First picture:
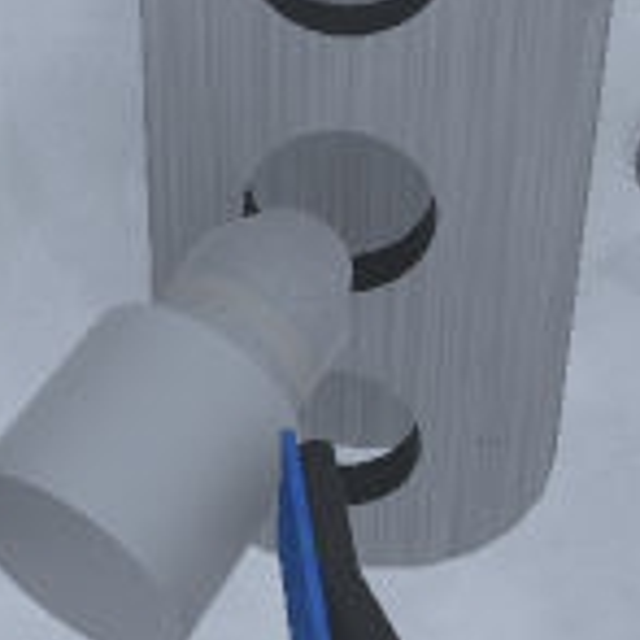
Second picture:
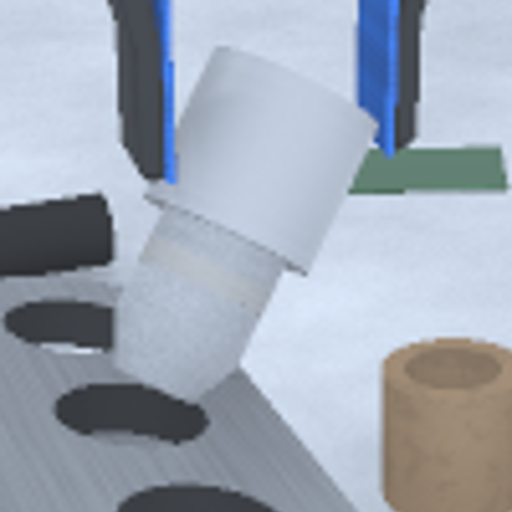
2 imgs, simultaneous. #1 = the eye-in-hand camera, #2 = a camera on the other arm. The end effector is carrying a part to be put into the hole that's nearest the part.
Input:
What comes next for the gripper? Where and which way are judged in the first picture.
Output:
Tilt the part's back end 25° right and 16° towards the camera, pivoting on its tip. Shift the part 3 mm right and 3 mm towards the camera. Then guide it straight in.
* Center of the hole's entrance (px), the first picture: [338, 214]
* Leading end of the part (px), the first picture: [304, 246]
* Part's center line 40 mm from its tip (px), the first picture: [93, 535]
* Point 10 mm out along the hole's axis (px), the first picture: [335, 267]
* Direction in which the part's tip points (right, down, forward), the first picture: [0.55, -0.61, 0.57]
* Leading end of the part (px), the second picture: [153, 385]
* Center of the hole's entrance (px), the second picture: [131, 414]
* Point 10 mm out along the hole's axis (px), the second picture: [138, 343]
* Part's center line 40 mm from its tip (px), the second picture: [283, 115]
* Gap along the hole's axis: 3 mm
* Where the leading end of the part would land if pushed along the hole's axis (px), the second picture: [151, 405]
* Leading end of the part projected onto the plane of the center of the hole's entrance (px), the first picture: [306, 232]
